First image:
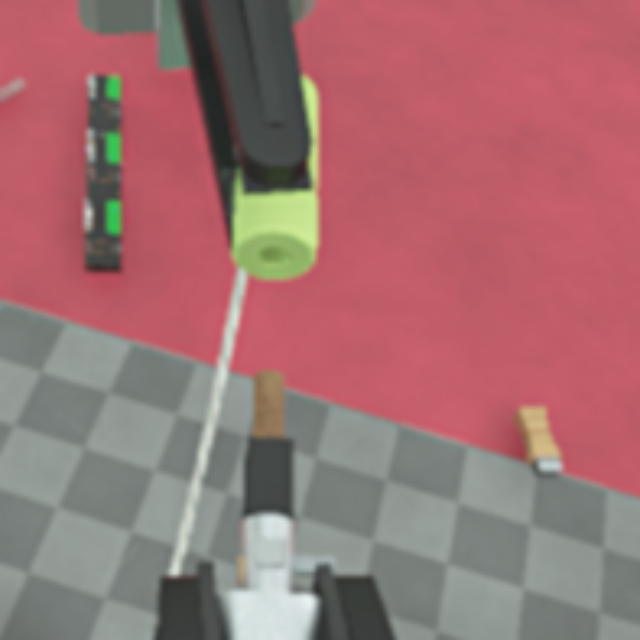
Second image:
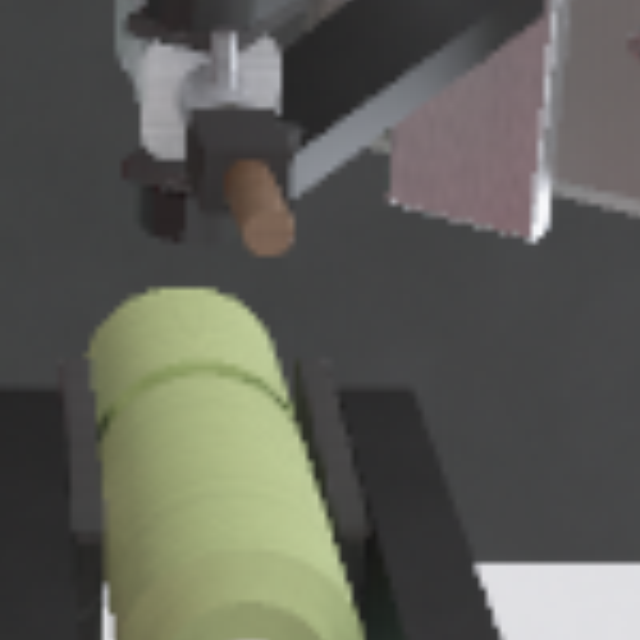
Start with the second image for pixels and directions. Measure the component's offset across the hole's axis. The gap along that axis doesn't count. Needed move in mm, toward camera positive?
3.9 mm
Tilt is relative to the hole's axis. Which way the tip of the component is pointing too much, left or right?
It points too much to the right.
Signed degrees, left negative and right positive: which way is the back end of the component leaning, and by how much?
-1.5°
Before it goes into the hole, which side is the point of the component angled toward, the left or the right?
It's angled toward the right.
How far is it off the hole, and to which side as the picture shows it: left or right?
9.1 mm to the right
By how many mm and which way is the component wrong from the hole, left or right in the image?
9.1 mm right
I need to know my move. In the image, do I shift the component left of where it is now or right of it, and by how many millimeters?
Left of it, 9.1 mm
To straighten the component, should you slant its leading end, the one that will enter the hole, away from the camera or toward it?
toward
